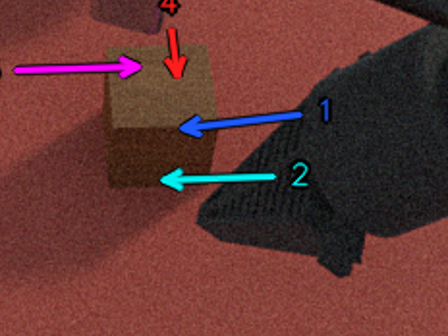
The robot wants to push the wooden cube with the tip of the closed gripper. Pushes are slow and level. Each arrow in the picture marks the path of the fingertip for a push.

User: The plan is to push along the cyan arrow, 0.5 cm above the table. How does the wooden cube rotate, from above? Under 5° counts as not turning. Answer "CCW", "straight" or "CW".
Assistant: CW
